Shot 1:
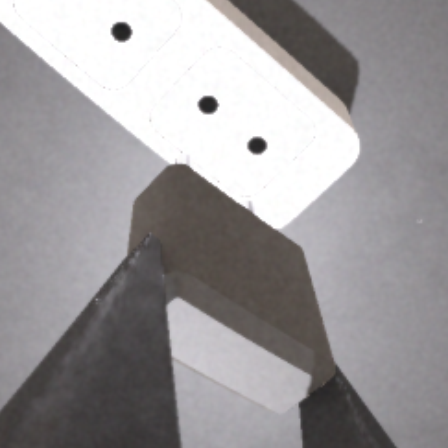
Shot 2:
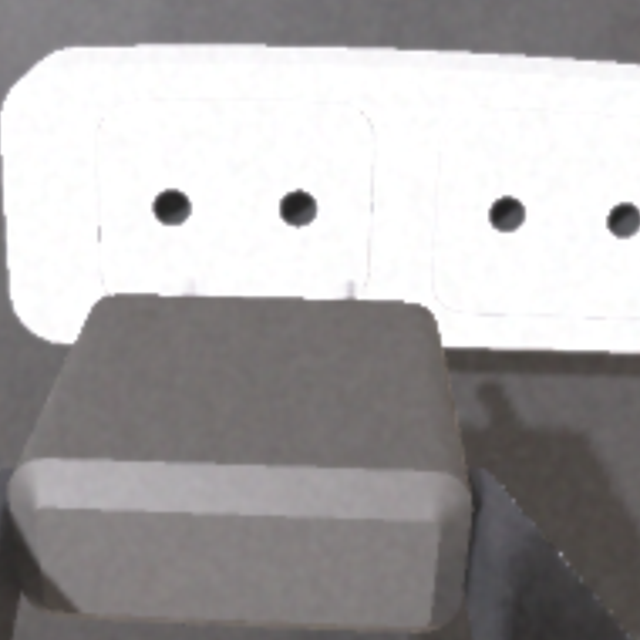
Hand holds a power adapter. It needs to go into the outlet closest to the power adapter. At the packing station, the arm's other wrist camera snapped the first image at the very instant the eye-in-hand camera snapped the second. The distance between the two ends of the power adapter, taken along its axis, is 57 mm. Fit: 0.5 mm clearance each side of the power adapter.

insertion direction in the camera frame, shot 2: [0.00, -0.48, 0.88]
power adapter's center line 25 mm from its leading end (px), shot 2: [258, 384]
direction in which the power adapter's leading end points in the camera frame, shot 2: [0.07, -0.51, 0.85]
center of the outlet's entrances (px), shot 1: [233, 125]
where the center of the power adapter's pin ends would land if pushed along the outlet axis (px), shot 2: [265, 206]
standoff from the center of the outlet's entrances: 39 mm
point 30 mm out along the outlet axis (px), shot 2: [233, 270]
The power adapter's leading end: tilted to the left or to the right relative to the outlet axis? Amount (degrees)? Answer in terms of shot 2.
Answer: right, 4°
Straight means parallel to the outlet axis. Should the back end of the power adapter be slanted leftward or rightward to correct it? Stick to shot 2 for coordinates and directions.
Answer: It should be slanted rightward.
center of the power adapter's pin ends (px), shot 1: [216, 184]
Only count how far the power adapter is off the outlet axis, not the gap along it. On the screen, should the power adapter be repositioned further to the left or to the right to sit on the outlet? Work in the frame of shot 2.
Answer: It should be repositioned further to the left.
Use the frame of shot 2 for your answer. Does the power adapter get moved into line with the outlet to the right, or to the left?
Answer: left
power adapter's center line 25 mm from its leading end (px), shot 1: [222, 246]
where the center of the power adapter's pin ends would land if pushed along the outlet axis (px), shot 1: [220, 116]
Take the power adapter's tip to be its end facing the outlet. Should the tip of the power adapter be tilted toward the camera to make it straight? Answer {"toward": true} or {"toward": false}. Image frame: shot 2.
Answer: {"toward": false}
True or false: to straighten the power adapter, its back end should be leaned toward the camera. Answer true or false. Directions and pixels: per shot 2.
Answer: true
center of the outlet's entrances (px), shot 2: [235, 208]
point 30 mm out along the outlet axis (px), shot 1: [231, 175]
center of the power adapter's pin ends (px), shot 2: [270, 292]
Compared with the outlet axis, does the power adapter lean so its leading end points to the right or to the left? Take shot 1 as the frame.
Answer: left
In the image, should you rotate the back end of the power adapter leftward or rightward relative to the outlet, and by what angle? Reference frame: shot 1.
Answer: Leftward, 5°
